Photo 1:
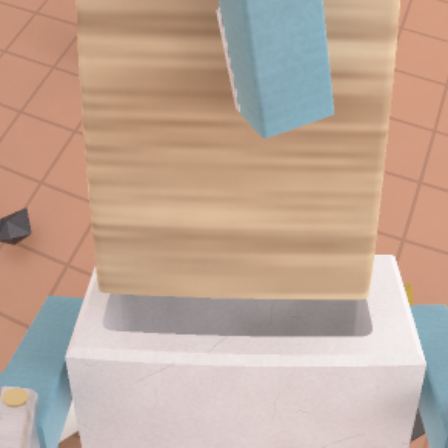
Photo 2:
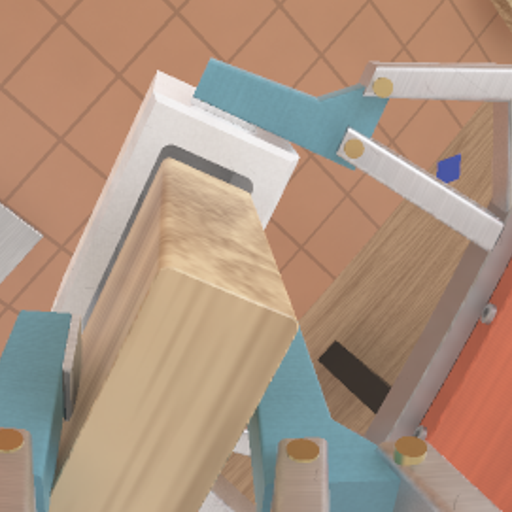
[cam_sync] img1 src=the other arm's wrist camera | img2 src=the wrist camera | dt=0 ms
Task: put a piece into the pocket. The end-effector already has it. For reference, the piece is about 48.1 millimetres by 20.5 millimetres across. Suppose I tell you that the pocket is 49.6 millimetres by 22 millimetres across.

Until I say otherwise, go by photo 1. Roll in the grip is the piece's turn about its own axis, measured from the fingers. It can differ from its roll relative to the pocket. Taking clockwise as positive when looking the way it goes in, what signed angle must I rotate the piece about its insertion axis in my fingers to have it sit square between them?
-22°
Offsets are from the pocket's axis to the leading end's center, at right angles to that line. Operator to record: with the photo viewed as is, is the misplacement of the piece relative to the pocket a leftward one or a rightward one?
Leftward
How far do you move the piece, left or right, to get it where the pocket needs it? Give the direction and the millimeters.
0.7 mm right
